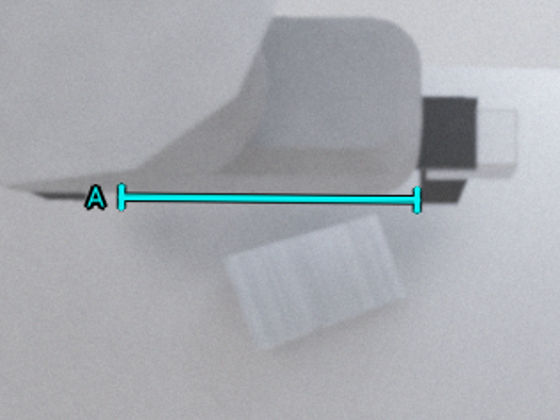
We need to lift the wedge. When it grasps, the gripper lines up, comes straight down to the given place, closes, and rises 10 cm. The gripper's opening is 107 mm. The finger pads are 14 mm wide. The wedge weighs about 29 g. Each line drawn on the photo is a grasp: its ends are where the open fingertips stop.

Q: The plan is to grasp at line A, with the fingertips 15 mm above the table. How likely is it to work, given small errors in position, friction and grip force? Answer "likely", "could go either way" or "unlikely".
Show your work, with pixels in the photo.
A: Open fingertips: (121, 197) and (417, 200)
Way in: clear.
Between the pads: nothing. They close 5 mm to the side of it.
Answer: unlikely
